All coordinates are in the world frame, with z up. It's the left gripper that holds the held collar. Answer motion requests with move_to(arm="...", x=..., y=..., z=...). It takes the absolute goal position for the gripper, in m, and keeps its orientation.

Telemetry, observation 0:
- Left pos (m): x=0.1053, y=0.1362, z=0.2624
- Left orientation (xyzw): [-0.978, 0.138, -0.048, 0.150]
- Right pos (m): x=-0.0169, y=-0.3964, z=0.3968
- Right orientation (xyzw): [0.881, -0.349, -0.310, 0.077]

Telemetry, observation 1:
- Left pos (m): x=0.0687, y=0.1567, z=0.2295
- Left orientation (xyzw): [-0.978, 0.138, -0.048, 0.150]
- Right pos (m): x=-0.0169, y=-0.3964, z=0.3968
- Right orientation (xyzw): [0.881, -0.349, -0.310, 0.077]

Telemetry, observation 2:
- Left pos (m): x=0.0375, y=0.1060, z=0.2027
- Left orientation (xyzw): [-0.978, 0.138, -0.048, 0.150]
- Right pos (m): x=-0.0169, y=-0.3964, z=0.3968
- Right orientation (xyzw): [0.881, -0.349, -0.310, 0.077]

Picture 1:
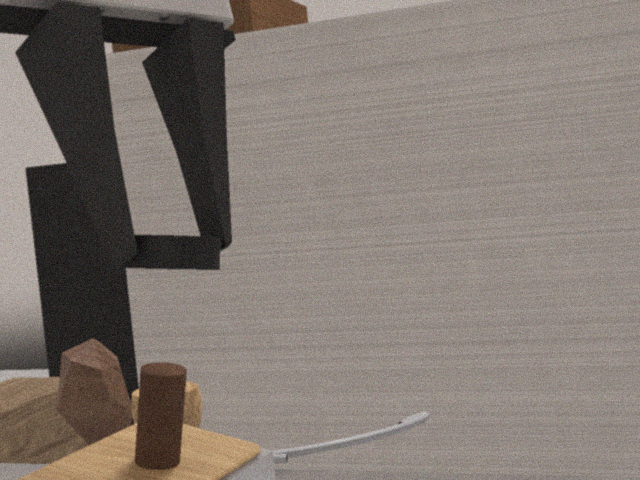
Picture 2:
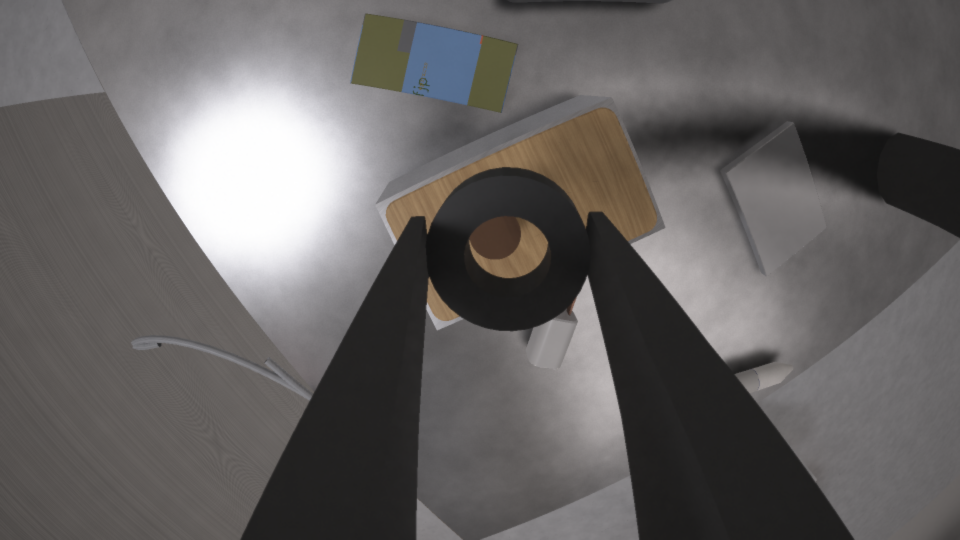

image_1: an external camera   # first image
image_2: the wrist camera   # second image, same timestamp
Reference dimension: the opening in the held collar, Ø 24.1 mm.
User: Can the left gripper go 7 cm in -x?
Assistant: move_to(arm="left", x=-0.0325, y=0.1060, z=0.2027)

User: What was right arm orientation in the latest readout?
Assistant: [0.881, -0.349, -0.310, 0.077]
